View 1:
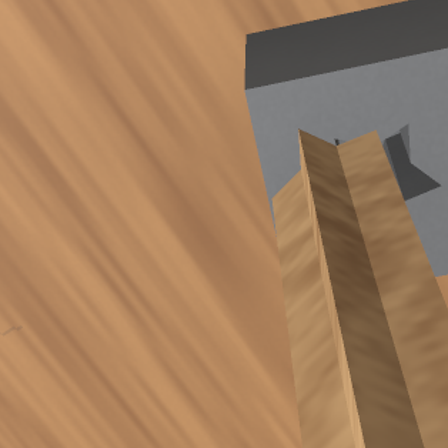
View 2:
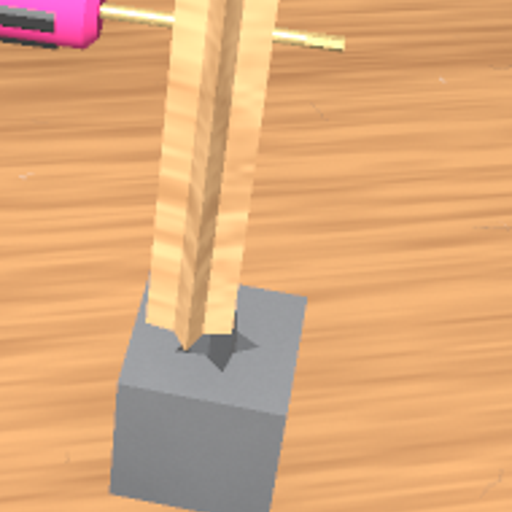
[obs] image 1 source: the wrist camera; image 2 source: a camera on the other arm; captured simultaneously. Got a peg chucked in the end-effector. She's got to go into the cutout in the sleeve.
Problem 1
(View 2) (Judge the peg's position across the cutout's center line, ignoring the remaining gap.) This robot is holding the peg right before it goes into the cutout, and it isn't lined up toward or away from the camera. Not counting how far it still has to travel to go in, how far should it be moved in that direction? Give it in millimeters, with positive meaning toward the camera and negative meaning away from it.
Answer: -5.3 mm

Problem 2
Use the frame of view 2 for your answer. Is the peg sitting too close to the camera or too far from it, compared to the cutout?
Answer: Too close

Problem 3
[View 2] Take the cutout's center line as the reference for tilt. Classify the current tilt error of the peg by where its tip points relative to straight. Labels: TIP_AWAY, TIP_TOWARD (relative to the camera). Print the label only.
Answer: TIP_TOWARD

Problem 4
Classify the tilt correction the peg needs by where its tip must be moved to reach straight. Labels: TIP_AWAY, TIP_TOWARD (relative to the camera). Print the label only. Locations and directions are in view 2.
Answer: TIP_AWAY

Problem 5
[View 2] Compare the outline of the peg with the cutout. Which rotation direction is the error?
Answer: Clockwise

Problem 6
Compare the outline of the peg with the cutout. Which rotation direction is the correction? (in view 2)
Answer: Counterclockwise

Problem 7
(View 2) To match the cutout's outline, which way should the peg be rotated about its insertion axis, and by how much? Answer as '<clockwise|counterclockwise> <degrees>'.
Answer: counterclockwise 13

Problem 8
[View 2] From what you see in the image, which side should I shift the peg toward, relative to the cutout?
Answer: The right

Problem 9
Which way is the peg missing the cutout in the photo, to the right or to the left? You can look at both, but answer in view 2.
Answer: It's missing it to the left.
